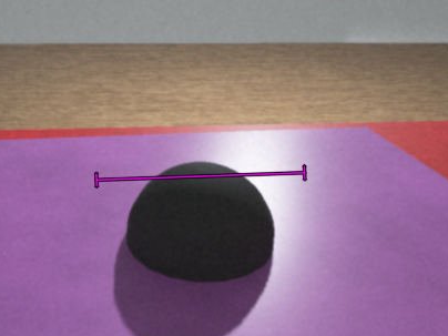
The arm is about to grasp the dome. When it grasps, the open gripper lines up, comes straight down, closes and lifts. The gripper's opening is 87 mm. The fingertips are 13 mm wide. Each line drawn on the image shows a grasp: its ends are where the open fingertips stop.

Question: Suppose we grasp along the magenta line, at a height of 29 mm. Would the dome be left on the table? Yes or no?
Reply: Yes
